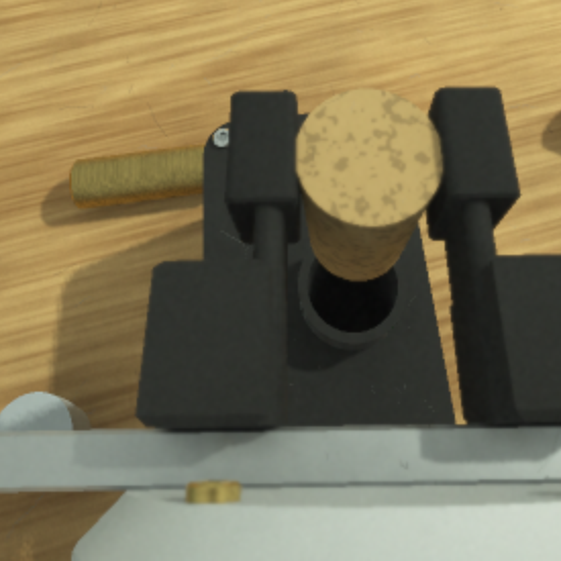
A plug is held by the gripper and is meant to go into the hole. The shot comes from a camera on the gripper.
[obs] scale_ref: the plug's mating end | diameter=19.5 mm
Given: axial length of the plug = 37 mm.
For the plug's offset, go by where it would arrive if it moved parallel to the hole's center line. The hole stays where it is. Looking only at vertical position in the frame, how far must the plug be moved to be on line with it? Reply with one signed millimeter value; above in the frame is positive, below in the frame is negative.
-4.8 mm
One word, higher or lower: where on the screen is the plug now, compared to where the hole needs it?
higher
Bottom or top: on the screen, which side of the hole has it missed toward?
top
